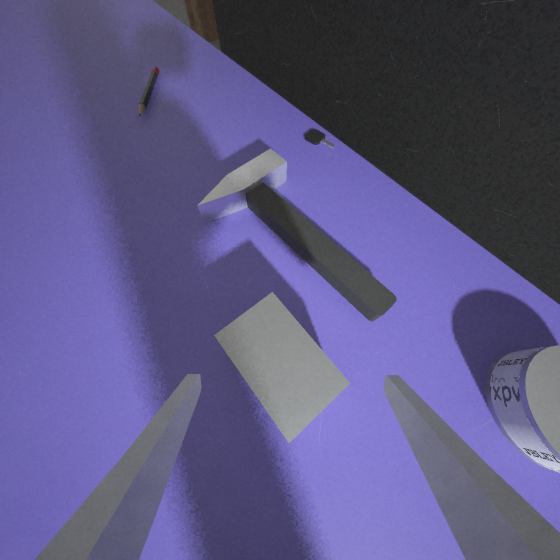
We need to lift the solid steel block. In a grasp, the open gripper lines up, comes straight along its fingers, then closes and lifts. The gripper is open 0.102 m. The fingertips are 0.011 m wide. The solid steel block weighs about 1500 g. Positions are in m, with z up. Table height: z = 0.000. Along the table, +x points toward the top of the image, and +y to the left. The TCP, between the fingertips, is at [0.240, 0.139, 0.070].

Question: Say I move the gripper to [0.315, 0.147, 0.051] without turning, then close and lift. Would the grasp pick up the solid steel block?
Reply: No.
